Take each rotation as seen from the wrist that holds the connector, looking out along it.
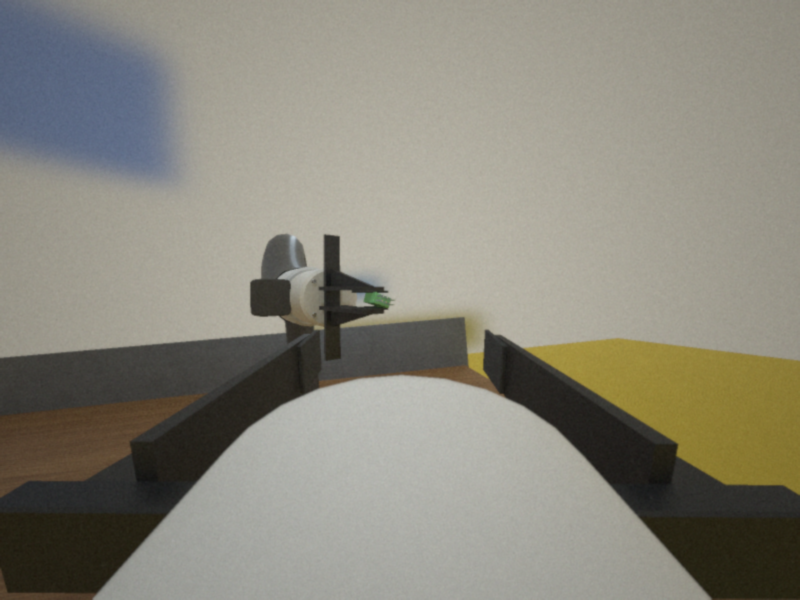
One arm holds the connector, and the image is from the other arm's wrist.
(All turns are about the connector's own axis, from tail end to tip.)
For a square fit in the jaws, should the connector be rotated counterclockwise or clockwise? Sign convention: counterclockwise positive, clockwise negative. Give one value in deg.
-18
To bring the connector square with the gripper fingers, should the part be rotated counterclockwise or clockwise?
clockwise
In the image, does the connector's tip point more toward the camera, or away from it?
toward
